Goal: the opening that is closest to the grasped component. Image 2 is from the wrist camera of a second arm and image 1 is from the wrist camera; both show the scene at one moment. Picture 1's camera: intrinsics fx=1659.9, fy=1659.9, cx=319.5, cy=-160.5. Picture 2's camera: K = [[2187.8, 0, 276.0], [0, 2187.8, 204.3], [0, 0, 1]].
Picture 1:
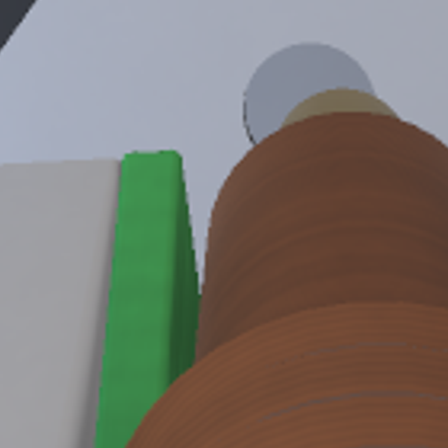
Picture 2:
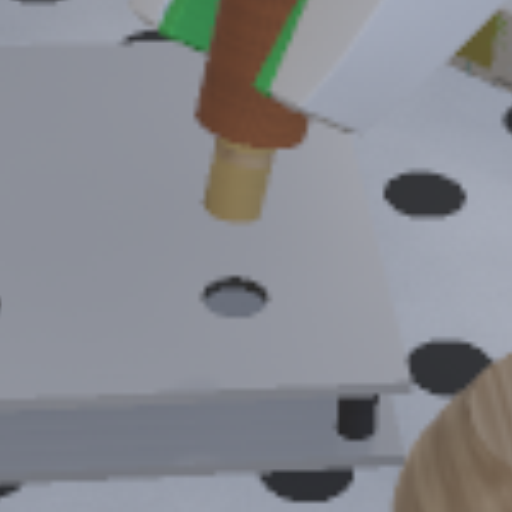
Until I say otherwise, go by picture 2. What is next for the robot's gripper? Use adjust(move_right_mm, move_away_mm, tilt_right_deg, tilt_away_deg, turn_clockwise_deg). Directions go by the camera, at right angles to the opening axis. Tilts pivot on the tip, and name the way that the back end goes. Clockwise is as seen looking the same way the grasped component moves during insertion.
adjust(0.8, -1.8, -10, -11, 0)
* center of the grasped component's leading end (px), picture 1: (341, 149)
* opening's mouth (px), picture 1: (310, 110)
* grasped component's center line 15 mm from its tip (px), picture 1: (352, 274)
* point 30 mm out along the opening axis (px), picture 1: (304, 194)
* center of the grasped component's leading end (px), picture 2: (231, 210)
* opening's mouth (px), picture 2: (235, 297)
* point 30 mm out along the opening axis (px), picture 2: (241, 100)
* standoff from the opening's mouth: 12.4 mm
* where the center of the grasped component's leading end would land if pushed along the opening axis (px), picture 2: (228, 288)
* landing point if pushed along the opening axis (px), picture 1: (339, 119)
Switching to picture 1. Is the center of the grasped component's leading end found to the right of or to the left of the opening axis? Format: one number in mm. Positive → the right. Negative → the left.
1.9
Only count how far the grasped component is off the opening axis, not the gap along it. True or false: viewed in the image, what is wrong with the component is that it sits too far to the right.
True
